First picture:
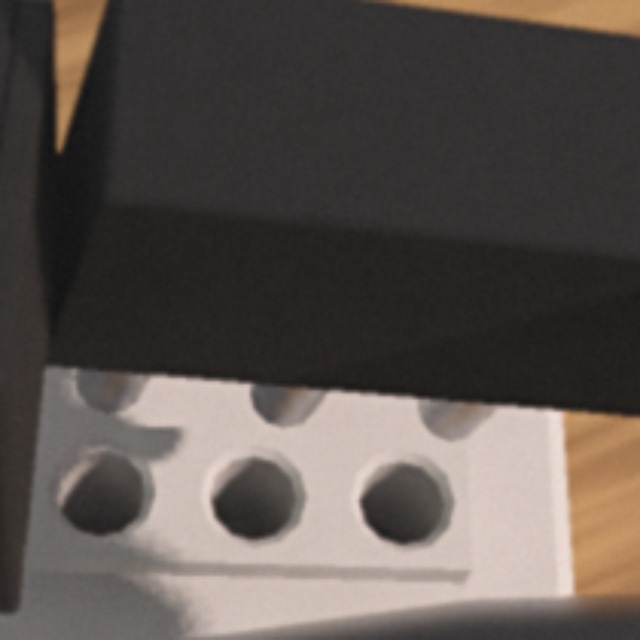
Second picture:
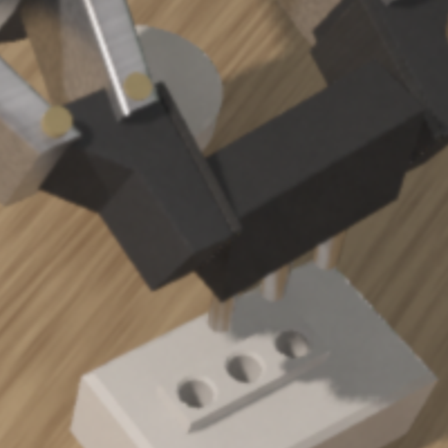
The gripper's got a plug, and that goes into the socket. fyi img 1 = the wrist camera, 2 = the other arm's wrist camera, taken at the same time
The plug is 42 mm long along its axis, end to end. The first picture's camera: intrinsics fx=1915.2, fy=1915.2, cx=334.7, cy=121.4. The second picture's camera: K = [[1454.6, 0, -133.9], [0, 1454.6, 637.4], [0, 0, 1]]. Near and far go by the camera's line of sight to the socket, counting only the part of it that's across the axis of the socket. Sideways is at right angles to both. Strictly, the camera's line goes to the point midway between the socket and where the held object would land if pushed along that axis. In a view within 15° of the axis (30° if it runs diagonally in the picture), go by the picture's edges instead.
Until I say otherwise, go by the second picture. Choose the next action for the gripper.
Swing the plug's tail end 5° right and 6° farther from the camera, pivoting on its lower end. Then slide it straight in.
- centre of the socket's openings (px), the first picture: (253, 495)
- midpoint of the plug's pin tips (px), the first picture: (283, 394)
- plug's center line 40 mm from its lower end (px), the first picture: (467, 137)
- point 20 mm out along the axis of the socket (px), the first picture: (278, 410)
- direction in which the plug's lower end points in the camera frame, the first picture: [-0.26, 0.45, 0.86]
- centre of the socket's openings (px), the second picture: (245, 366)
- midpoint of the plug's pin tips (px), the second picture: (273, 290)
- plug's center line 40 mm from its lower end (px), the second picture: (304, 145)
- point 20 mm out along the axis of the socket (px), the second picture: (269, 303)
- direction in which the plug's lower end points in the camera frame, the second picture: [0.13, 0.37, 0.92]
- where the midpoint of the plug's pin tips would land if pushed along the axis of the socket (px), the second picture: (245, 366)
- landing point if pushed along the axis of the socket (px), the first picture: (254, 497)
